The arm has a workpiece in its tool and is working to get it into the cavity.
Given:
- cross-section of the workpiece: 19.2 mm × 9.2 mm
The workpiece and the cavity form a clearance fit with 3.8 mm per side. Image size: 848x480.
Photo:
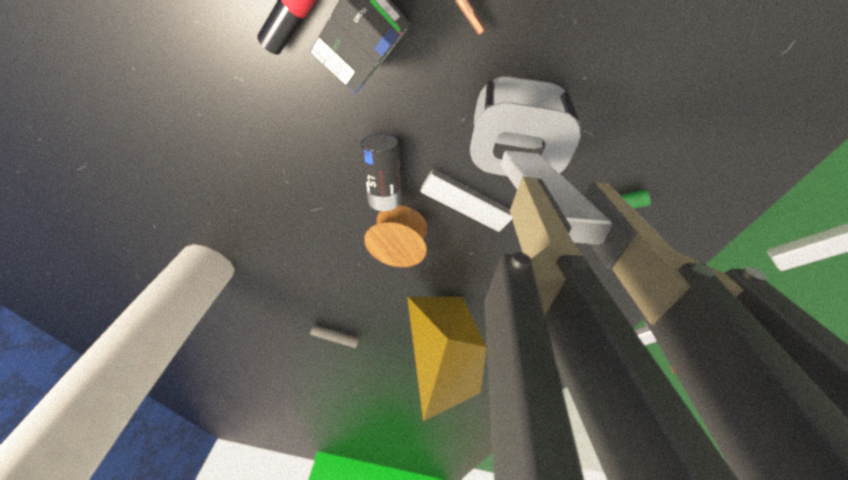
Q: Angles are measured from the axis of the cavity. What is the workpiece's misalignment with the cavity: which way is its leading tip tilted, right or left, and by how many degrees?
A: Left, 15 degrees
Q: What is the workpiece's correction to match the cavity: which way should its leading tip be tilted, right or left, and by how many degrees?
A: Right, 15 degrees
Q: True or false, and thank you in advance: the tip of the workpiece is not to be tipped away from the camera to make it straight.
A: True
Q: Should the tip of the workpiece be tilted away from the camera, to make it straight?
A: No
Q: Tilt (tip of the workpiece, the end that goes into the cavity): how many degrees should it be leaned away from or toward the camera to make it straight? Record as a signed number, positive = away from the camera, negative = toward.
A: -9°
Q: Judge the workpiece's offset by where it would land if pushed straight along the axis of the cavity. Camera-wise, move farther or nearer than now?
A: Nearer
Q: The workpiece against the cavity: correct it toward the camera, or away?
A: toward the camera
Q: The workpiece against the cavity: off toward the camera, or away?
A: away
